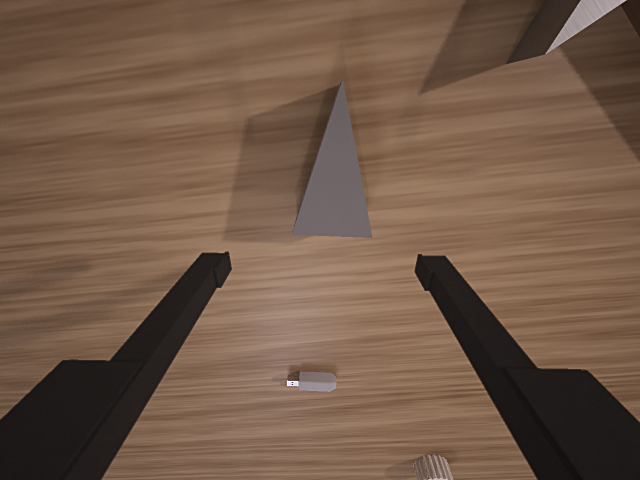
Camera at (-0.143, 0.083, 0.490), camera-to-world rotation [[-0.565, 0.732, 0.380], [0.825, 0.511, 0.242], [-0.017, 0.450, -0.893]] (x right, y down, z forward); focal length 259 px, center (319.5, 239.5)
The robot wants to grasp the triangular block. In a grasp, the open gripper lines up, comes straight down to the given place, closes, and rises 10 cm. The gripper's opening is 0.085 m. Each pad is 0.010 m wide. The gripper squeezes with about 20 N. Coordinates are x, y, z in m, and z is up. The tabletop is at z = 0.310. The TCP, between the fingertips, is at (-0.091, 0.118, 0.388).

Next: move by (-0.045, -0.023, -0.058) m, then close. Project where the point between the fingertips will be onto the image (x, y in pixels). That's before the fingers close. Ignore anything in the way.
(334, 133)

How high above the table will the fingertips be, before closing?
0.020 m

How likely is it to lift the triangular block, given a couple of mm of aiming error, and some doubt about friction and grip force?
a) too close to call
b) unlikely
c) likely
c

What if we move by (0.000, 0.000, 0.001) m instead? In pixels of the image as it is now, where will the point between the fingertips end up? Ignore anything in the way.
(322, 263)

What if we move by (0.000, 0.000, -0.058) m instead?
(323, 215)

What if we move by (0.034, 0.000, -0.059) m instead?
(296, 251)

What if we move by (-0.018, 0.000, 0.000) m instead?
(347, 232)

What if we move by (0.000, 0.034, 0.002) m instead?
(381, 299)

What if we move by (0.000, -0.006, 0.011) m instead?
(310, 267)

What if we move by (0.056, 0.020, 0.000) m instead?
(294, 349)

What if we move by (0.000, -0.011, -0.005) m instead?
(303, 244)
